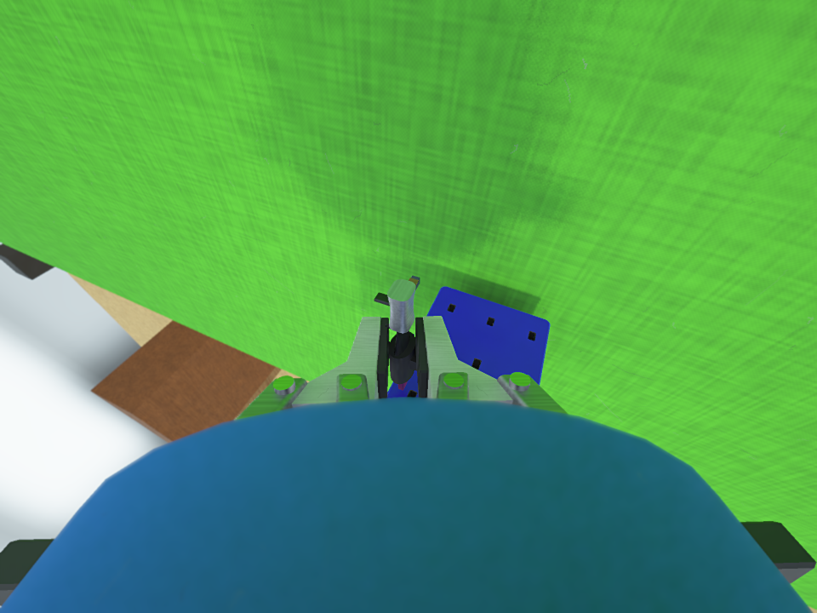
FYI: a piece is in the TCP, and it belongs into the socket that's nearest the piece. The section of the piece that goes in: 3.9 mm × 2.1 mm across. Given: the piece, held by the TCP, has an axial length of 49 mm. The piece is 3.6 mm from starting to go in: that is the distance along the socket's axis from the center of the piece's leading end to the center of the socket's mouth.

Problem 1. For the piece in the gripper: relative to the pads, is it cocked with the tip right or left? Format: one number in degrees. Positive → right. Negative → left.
0
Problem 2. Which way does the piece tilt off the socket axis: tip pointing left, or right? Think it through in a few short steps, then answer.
Tip at (402, 385)
30 mm back along its center line: (402, 335)
If it were straight, that would be at (406, 338)
The difference has a component of 4.6 px left
At about 3.35 px/mm, that's 4.6 / 3.35 = 1.4 mm
Its tail end leans asin(1.4 / 30) = 3° that way, so its tip points right
So: right
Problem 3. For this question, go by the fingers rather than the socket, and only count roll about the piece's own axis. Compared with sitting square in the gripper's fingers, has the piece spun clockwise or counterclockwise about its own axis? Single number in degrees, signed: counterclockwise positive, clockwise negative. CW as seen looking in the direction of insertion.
-24
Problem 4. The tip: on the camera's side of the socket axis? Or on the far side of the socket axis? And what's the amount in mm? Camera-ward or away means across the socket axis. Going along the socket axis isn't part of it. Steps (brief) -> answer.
Tip at (402, 385), socket at (411, 396)
Gap along the axis ≈ 3.6 mm
Pushed straight in, it lands at (402, 389)
Its miss has a component of 5.4 px away from the camera
Scale that way ≈ 2.5 px/mm
Offset = 5.4 / 2.5 = 2.2 mm
So: far side, 2.2 mm
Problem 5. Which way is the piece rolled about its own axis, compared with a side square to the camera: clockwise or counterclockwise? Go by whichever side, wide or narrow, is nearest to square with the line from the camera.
clockwise
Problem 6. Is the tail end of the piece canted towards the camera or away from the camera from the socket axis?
away
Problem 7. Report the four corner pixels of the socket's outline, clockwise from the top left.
(410, 389), (417, 392), (412, 403), (405, 400)
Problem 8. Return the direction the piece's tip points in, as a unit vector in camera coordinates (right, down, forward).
[-0.01, 0.67, 0.74]
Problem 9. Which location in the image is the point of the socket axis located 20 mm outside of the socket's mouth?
(415, 369)
